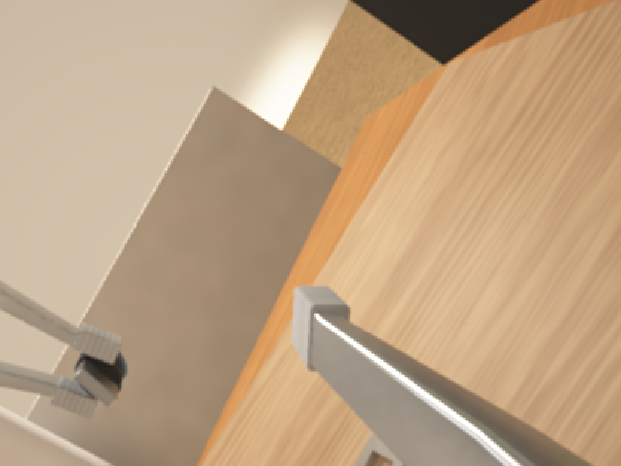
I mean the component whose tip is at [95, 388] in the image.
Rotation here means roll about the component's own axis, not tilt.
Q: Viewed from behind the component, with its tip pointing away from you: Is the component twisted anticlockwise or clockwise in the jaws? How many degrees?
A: Anticlockwise, 20°

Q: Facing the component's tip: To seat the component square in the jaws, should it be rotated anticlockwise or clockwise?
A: Anticlockwise

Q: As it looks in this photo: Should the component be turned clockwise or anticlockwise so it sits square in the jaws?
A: Anticlockwise

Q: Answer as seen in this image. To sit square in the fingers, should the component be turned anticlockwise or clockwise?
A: Anticlockwise
